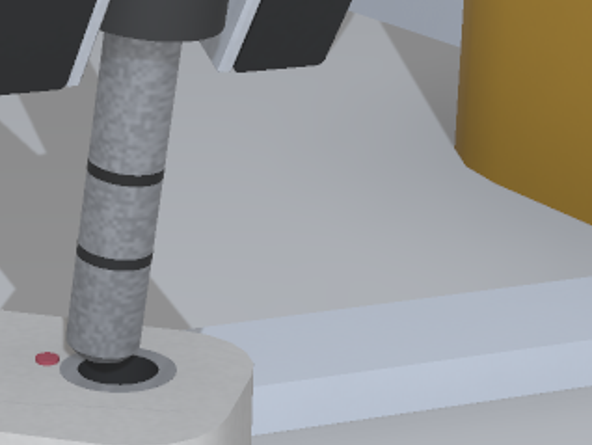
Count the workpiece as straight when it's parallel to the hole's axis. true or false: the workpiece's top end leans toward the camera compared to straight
true
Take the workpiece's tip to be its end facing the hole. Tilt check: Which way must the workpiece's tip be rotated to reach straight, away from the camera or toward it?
The tip must be rotated 3° toward the camera.
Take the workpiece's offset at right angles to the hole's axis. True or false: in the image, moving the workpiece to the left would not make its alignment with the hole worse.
False
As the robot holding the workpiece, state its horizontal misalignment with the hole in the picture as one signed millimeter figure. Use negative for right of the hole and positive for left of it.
+1.4 mm
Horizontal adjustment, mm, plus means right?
1.4 mm
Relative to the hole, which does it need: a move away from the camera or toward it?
toward
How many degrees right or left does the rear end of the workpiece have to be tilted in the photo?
6° left.
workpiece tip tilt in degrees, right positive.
-6
